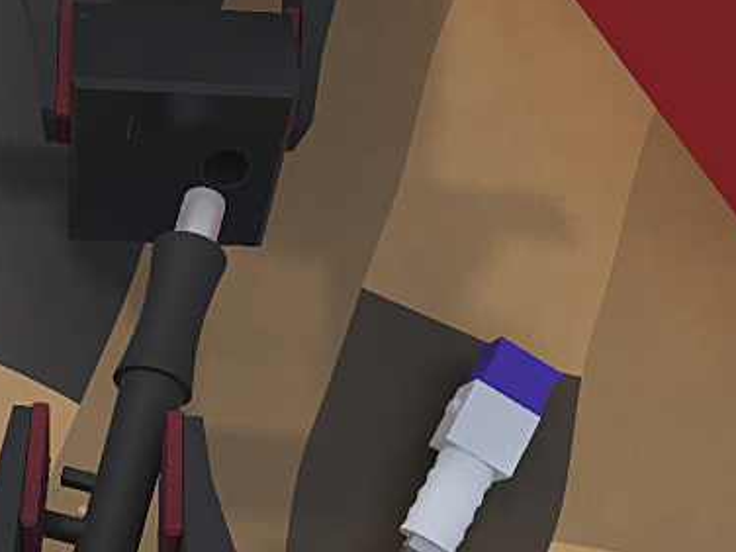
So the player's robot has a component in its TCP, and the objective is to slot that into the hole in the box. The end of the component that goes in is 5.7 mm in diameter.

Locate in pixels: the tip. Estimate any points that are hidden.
(205, 200)
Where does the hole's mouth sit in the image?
(225, 170)
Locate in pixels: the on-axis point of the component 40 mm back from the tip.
(131, 462)
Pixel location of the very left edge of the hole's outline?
(202, 172)
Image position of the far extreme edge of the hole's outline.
(226, 187)
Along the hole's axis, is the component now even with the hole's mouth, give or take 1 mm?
no
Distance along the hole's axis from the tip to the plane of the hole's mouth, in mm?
7 mm
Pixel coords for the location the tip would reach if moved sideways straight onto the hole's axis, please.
(228, 204)
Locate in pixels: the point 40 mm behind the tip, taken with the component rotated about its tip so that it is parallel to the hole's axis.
(220, 452)
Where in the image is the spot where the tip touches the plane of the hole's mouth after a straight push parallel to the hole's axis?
(203, 166)
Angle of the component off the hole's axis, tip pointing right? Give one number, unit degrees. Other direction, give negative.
16
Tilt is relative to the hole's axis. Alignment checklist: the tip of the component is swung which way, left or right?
right
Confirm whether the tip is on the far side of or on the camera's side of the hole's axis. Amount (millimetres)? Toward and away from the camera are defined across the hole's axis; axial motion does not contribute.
camera's side, 1 mm
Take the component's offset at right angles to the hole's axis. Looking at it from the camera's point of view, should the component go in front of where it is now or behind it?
behind
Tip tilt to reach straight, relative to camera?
5° away from the camera.
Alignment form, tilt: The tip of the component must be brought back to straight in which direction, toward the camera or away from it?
The tip must be brought back 5° away from the camera.
